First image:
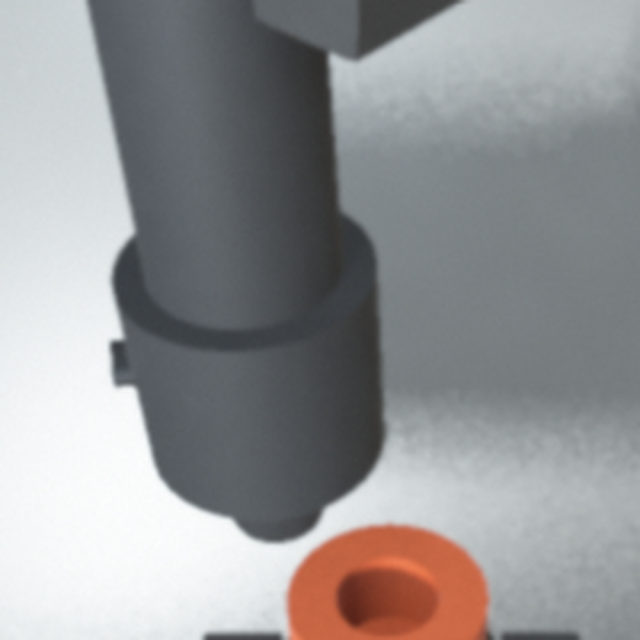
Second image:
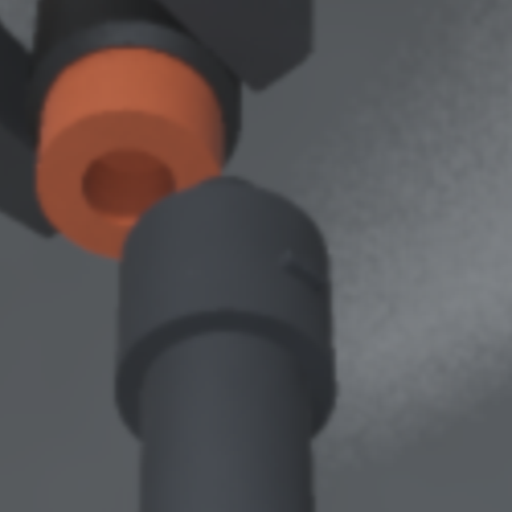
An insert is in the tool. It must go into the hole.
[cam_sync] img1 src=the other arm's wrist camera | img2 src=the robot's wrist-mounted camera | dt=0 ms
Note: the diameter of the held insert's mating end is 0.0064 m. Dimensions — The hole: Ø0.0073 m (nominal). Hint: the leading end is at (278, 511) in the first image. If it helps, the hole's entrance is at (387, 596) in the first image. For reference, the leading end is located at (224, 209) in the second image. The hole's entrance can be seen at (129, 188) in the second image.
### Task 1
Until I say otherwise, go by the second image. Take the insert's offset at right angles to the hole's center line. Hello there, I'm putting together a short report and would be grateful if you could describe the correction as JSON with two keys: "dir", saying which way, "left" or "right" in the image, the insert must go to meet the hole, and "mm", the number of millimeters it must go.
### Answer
{"dir": "left", "mm": 7.1}

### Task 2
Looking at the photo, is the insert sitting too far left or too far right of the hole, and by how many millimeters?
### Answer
Too far right, 7.1 mm

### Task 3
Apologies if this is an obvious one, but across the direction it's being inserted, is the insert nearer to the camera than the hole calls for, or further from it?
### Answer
nearer

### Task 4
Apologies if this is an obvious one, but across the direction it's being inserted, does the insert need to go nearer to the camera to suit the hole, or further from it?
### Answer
further
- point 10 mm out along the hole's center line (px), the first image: (383, 491)
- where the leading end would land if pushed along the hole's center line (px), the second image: (224, 160)
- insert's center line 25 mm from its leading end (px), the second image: (226, 462)
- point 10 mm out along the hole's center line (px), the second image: (123, 277)
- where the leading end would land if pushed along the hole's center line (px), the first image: (285, 568)
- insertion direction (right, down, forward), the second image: [0.00, -0.82, 0.58]
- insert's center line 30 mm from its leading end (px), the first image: (217, 69)

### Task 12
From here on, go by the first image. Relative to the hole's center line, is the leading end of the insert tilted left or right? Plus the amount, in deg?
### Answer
right, 1°
